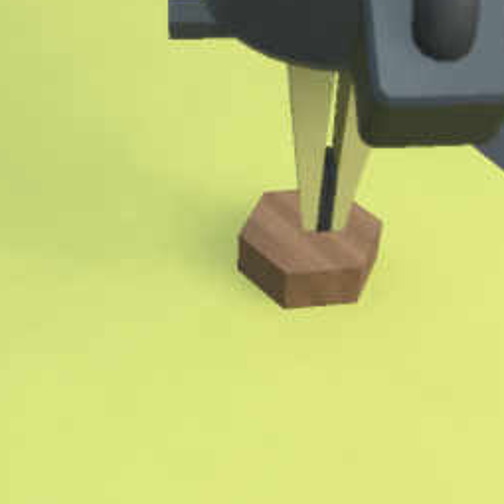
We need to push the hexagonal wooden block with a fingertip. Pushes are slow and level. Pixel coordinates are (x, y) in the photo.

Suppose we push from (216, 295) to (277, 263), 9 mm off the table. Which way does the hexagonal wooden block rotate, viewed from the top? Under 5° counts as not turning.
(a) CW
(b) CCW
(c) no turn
c

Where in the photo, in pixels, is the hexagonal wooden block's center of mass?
(309, 246)

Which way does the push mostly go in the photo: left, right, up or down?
right
